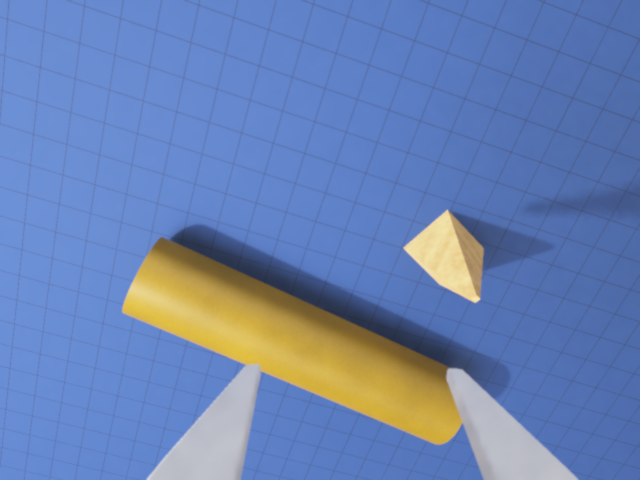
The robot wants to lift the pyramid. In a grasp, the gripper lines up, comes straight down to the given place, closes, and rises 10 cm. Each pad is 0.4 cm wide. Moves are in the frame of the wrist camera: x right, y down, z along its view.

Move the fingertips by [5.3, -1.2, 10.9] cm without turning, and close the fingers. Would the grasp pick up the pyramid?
No

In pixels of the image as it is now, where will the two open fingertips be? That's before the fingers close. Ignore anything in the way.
[394, 284] and [493, 286]
